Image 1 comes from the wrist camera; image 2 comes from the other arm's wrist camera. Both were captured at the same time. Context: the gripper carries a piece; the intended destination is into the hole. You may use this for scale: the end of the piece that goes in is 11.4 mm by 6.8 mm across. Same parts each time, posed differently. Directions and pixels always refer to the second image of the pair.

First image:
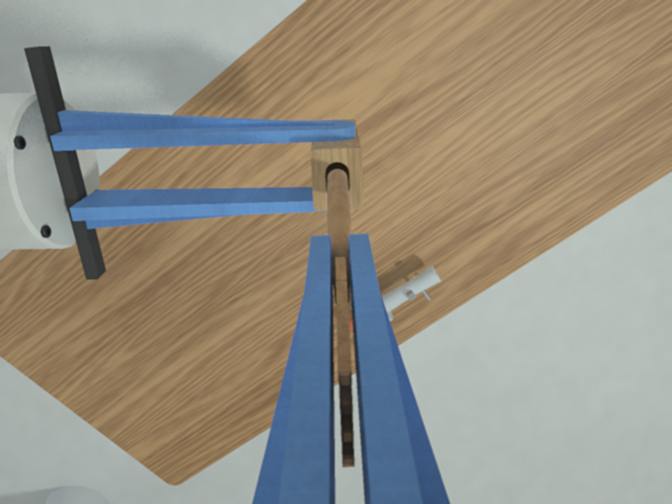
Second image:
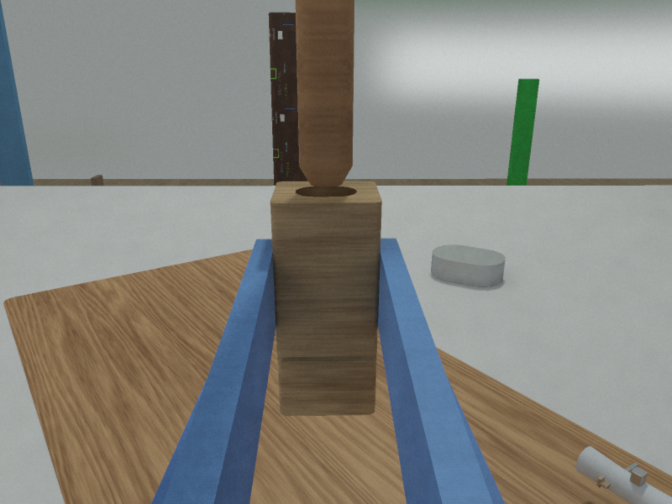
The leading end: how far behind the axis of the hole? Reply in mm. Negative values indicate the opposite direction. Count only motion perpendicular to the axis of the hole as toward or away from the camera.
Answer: 0.0

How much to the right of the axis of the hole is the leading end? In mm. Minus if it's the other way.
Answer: 0.0

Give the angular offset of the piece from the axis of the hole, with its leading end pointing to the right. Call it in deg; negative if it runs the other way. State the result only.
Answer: 0
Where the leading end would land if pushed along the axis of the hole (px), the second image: [326, 191]
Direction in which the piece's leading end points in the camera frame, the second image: [0.00, 0.93, 0.36]

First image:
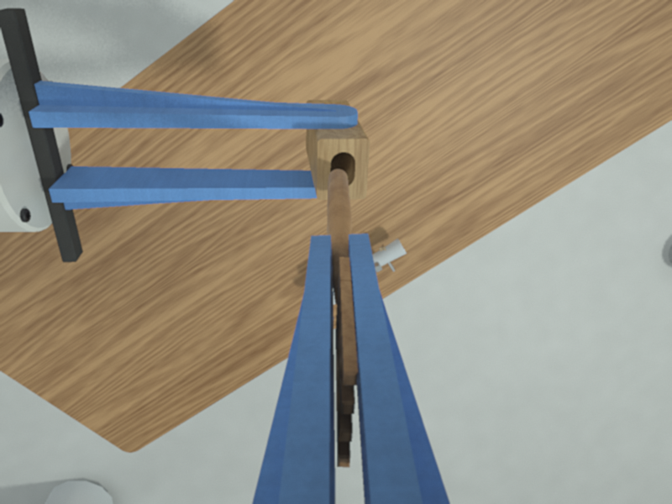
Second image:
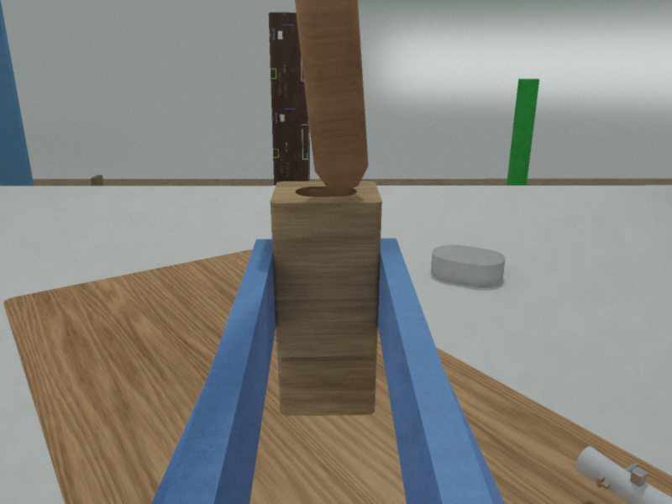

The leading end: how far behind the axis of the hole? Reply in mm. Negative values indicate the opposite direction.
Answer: -1.9

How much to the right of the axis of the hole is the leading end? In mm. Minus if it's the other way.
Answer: 3.6

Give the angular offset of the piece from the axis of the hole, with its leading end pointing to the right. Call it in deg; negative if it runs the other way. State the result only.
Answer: 5
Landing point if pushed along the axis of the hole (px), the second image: [342, 193]
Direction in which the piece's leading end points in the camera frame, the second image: [0.09, 0.88, 0.47]

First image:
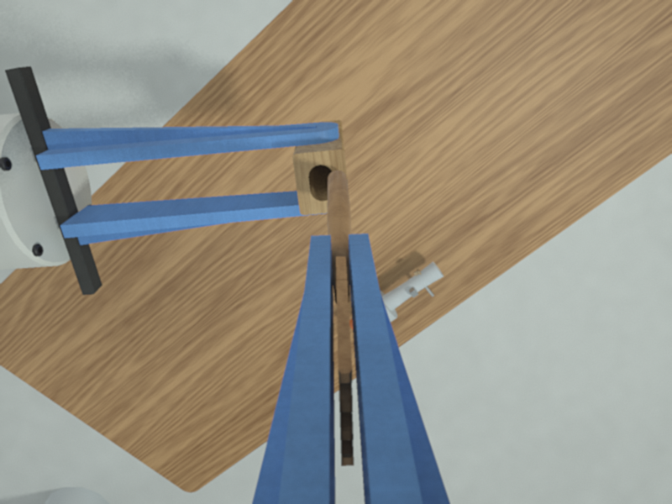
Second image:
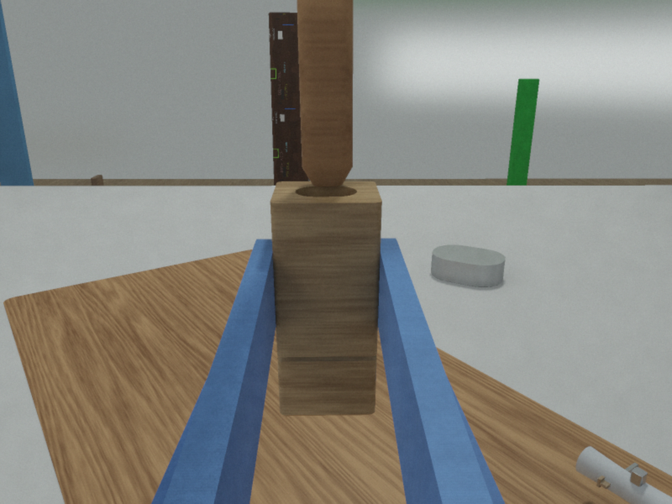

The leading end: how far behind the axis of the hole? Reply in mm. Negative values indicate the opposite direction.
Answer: 5.7

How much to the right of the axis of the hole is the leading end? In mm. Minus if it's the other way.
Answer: 0.3

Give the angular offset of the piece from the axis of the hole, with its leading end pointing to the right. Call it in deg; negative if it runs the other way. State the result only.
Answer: 1
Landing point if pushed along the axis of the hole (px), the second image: [327, 185]
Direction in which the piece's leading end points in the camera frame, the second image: [0.01, 0.93, 0.36]

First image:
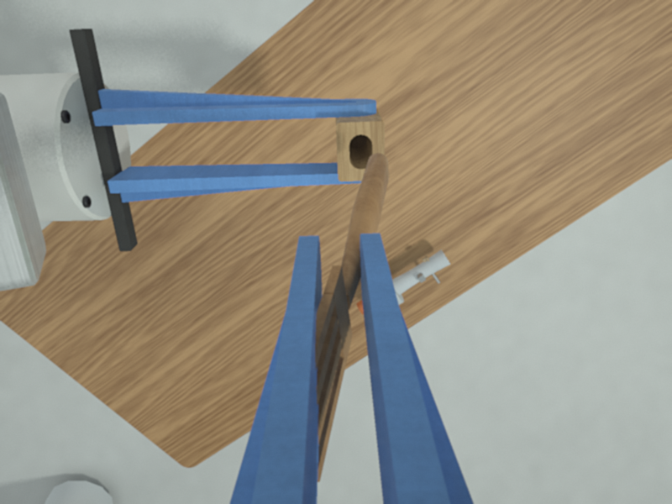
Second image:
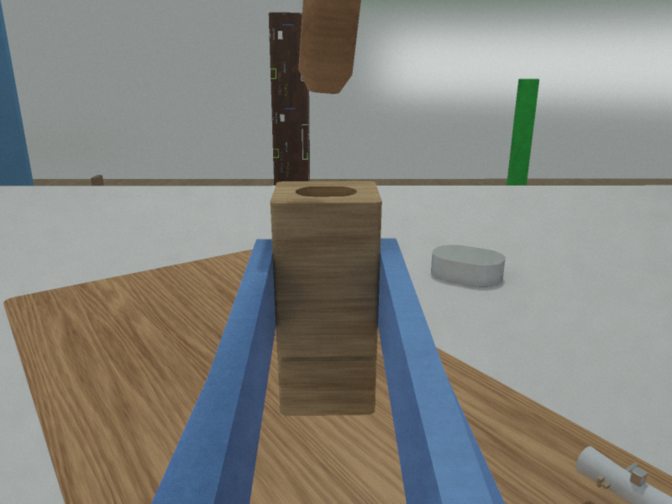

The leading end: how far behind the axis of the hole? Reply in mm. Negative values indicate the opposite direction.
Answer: 5.6

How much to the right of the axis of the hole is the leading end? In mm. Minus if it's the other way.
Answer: -0.3

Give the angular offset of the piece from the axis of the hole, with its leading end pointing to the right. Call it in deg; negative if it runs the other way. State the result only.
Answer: -6
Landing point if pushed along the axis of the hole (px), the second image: [324, 185]
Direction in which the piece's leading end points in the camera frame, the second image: [-0.11, 0.85, 0.52]

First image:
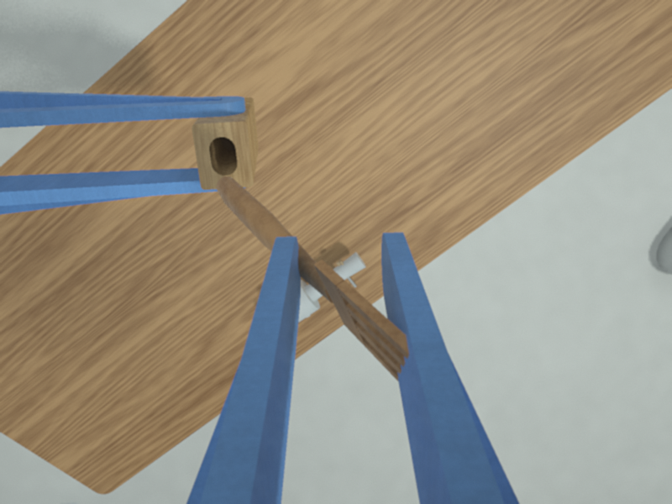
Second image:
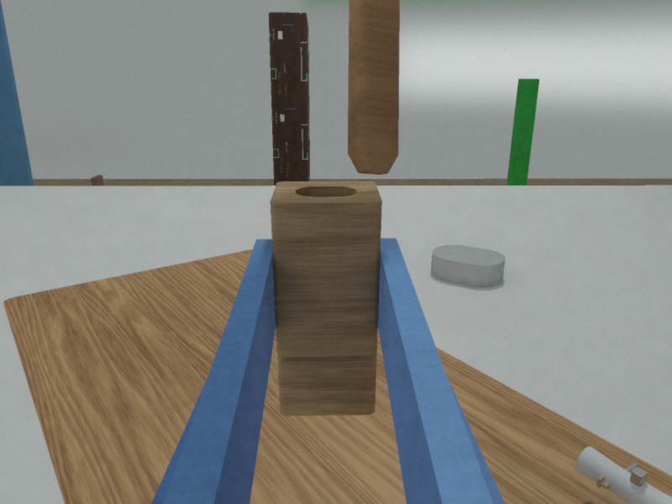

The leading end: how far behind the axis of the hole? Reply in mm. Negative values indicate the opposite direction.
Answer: 0.5

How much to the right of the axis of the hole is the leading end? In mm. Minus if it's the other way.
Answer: 10.1

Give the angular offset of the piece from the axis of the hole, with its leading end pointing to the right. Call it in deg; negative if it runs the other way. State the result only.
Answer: 0
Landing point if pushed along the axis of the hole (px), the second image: [372, 191]
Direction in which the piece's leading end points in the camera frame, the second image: [-0.01, 1.00, 0.00]

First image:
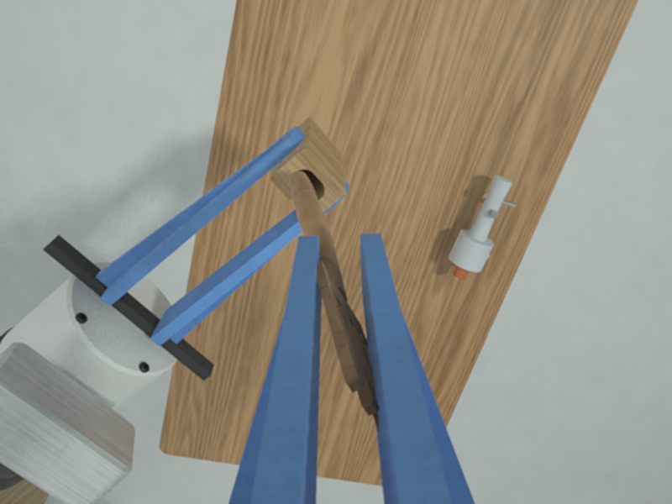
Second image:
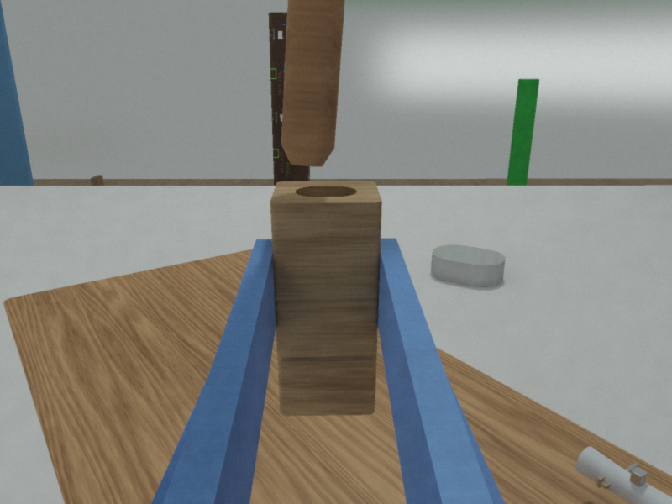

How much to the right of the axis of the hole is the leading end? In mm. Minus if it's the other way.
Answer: -4.1

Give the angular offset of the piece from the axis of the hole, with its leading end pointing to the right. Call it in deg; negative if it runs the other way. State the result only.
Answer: -4
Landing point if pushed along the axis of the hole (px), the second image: [307, 191]
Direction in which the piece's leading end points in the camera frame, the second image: [-0.07, 0.97, 0.25]
